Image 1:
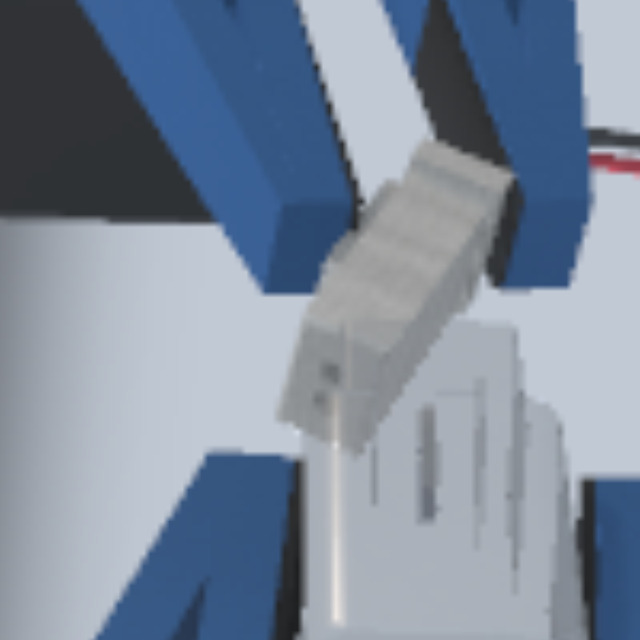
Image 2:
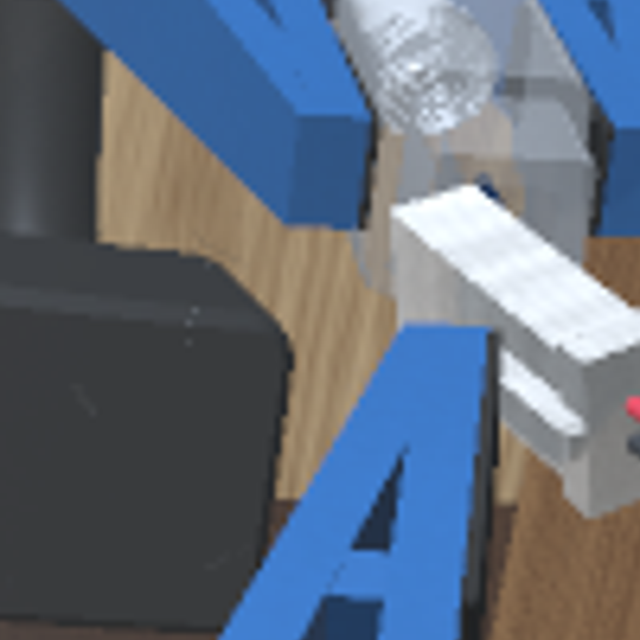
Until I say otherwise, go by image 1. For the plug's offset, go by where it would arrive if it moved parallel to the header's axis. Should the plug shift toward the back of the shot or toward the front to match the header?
Toward the front
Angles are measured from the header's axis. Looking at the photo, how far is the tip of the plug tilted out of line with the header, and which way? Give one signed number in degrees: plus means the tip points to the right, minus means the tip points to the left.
-22°
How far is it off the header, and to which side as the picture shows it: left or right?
4 mm to the left
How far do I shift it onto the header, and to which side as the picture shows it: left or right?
4 mm to the right
